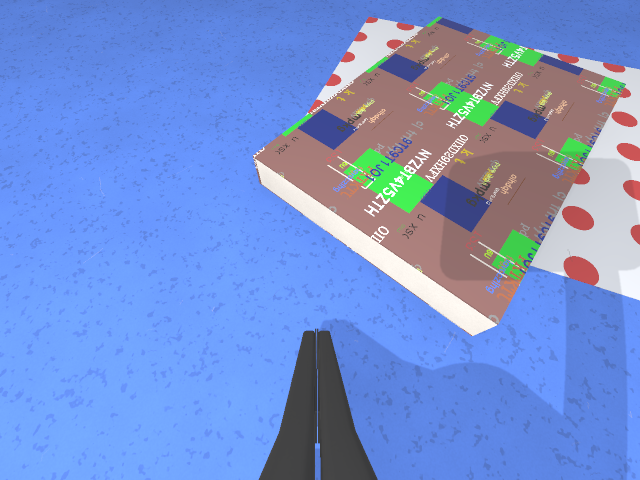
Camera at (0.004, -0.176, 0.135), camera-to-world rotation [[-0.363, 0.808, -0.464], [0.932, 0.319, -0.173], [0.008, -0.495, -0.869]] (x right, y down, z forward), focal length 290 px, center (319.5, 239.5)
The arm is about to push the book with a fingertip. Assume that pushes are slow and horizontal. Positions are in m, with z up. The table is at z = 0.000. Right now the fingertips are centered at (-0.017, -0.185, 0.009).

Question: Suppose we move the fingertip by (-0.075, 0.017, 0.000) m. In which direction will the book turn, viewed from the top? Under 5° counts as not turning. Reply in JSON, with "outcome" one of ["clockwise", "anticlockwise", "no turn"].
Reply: {"outcome": "no turn"}

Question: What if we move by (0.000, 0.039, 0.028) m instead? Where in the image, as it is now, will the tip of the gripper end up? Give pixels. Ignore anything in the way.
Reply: (432, 372)

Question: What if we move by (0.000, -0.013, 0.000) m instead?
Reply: (288, 330)

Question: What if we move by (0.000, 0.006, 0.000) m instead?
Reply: (331, 347)
